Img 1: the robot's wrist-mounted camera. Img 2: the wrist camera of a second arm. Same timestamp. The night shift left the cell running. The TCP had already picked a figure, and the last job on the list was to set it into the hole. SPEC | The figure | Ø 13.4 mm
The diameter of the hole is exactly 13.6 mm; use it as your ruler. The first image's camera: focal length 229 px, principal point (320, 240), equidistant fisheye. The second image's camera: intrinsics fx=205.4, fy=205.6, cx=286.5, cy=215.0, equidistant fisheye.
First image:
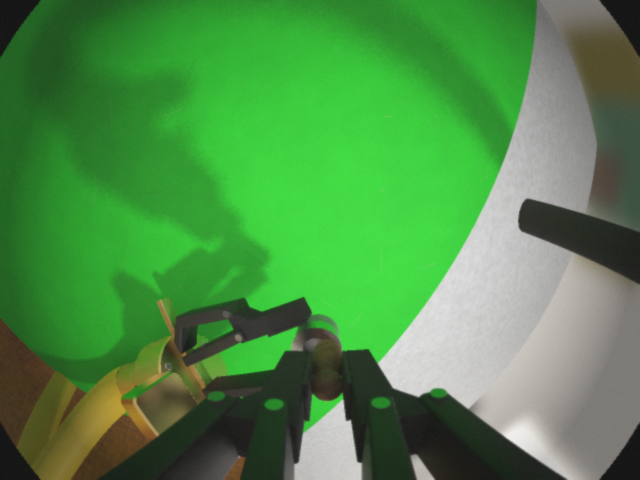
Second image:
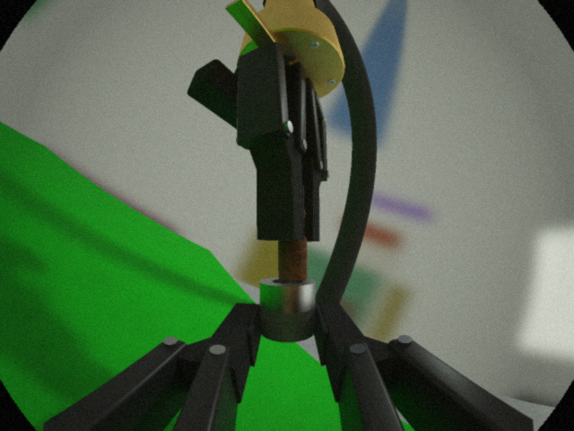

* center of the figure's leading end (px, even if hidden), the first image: (327, 351)
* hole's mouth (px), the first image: (316, 351)
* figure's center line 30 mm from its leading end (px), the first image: (327, 384)
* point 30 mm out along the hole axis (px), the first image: (313, 384)
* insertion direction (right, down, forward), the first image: [0.02, 0.05, 1.00]
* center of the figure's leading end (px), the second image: (292, 279)
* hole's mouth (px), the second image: (287, 281)
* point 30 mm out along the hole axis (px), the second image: (287, 213)
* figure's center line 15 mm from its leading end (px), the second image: (292, 246)
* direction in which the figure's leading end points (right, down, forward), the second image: [0.00, 0.99, -0.15]
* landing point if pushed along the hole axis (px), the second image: (292, 279)
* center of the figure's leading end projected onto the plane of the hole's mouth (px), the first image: (327, 351)
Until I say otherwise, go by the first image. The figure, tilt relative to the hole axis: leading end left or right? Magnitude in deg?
right, 0.6°
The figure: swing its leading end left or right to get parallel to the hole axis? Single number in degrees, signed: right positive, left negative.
-0.6
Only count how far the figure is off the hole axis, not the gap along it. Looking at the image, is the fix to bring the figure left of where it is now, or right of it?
The fix is to bring it left.
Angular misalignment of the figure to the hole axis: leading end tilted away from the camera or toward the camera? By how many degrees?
0.0°
